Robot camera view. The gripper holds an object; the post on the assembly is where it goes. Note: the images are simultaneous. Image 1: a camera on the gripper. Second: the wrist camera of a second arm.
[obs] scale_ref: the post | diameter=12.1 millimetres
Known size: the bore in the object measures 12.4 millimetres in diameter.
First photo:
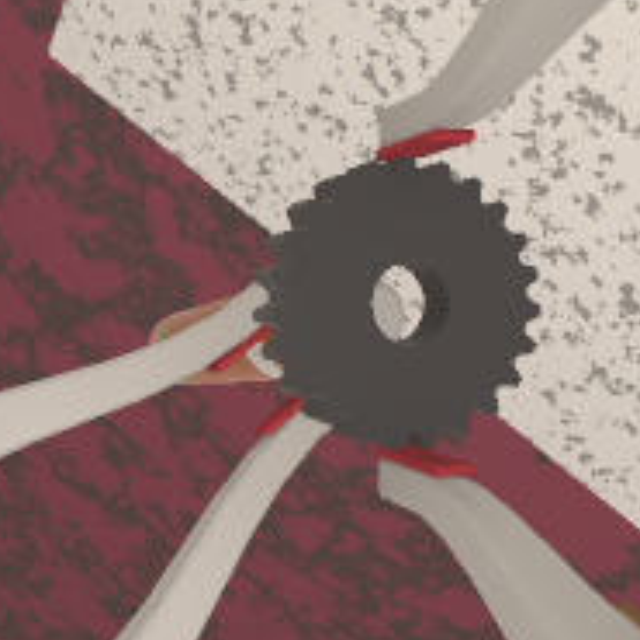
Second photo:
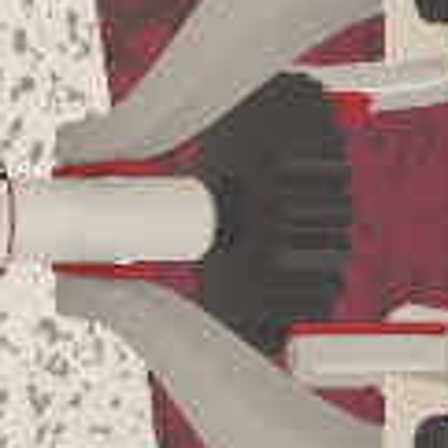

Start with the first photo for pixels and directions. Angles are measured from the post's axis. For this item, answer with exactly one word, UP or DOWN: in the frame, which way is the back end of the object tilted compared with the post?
DOWN
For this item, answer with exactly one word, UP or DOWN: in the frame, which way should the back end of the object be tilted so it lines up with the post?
UP
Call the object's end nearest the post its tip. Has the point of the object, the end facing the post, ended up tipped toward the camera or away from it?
Away from it
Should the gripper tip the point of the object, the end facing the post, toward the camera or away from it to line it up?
Toward the camera
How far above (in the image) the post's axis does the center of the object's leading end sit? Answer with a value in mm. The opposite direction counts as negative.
1.4
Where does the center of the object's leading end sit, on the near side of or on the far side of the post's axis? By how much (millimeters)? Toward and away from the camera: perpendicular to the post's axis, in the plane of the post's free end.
0.4 mm to the far side
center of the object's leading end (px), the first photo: [387, 303]
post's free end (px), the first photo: [374, 315]
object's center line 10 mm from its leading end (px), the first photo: [410, 303]
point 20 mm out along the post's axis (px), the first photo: [427, 305]
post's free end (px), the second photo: [202, 219]
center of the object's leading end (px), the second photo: [230, 212]
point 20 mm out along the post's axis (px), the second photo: [320, 219]
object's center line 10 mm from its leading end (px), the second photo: [291, 214]
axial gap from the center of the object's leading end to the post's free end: 4.9 mm
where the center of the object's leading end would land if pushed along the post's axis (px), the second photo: [200, 212]
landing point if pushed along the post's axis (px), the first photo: [375, 306]
